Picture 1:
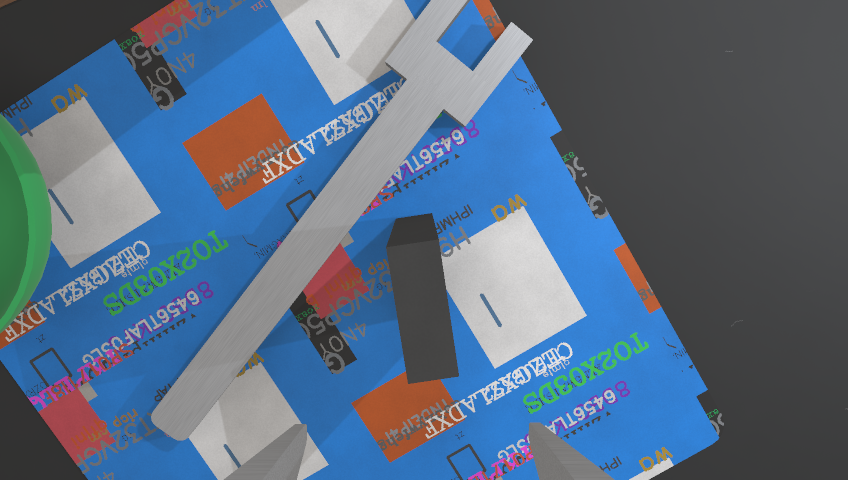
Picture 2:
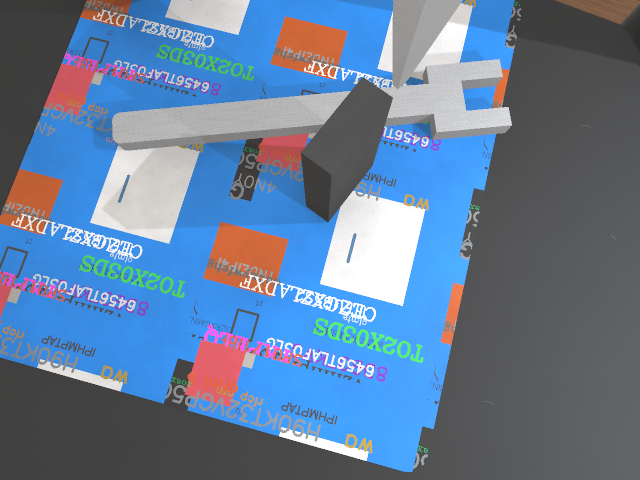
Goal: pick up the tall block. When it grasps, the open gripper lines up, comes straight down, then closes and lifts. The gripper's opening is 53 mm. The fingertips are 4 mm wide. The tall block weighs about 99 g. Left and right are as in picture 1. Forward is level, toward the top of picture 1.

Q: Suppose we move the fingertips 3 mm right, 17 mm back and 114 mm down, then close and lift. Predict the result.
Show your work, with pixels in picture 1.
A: Open fingertips: [362, 351] and [486, 350]
Their height above the table: 76 mm
Way in: clear.
The fingers overlap it by 28 mm from their tips.
Width at the pads: 20 mm
Once gripped, the pads press on it head-on.
Weight: about 99 g
Center of mass: [422, 284], 25 mm horizontally from the middle of where it's gripped
The pads can hold that.
Answer: It's held firmly, and lifts cleanly.

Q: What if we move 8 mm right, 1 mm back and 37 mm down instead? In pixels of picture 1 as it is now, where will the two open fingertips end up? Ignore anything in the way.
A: [355, 379] and [533, 378]

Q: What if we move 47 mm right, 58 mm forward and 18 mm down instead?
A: [498, 181] and [704, 181]

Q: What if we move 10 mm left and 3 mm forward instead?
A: [264, 421] and [487, 419]

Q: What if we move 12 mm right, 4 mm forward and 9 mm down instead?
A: [361, 401] and [571, 400]

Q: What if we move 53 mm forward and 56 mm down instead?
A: [334, 193] and [500, 193]

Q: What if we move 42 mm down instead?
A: [331, 370] and [504, 369]
